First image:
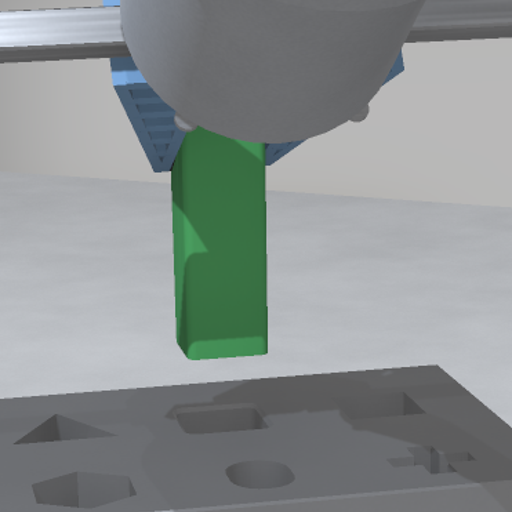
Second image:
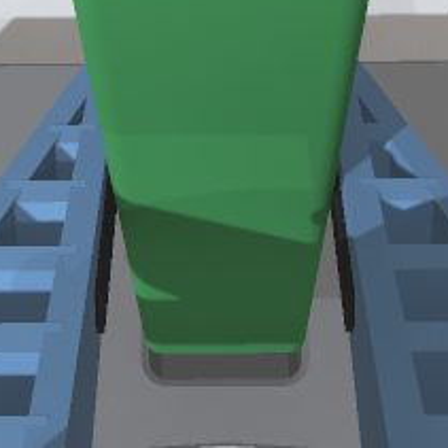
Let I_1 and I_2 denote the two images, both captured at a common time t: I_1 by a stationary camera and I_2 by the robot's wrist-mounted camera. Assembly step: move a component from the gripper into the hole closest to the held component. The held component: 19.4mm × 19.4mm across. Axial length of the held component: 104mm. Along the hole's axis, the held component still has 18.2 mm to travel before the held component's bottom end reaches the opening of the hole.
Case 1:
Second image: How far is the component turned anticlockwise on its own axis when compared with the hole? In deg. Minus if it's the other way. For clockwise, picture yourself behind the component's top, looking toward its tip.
0
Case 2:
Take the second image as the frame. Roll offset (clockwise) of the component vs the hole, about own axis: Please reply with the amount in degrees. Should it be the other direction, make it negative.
0
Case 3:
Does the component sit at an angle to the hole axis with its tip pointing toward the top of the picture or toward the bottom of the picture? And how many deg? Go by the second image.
0°
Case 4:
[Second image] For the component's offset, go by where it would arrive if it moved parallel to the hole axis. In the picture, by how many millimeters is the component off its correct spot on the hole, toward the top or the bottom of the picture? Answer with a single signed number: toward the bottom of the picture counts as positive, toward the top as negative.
+1 mm
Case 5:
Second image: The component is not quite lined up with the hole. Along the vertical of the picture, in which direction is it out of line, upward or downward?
Downward
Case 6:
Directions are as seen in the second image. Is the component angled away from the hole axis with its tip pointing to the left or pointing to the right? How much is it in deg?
0°
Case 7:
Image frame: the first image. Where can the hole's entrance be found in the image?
(222, 418)
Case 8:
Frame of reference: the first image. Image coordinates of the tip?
(221, 347)
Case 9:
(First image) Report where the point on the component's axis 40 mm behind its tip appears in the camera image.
(217, 180)
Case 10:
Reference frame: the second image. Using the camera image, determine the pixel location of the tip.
(224, 266)
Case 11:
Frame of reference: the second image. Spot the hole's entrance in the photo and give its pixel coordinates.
(224, 293)
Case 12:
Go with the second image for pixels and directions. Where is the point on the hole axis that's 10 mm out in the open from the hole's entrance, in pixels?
(224, 274)
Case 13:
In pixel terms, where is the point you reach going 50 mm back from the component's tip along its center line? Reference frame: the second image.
(222, 123)
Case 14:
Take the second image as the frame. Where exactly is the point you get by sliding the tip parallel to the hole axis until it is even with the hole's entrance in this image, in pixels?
(224, 302)
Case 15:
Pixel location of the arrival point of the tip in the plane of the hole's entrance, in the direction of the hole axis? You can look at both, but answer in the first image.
(223, 419)
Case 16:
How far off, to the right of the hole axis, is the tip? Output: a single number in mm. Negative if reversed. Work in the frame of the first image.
0
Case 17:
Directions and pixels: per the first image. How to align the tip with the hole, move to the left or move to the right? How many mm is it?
0 mm
